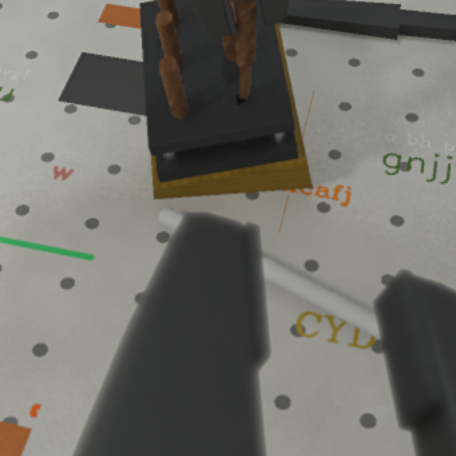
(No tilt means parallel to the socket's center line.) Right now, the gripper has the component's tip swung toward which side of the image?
Left
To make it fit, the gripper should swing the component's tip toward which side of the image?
Right
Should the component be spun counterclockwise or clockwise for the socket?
Counterclockwise
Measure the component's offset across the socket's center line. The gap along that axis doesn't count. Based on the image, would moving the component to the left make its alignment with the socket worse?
No
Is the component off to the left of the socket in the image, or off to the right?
It's off to the right.
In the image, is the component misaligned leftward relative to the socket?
No
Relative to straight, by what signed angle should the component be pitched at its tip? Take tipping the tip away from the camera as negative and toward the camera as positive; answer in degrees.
-5°
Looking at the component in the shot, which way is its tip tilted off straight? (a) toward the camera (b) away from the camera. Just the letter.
a
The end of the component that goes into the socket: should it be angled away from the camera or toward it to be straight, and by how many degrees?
Away from the camera, 5°
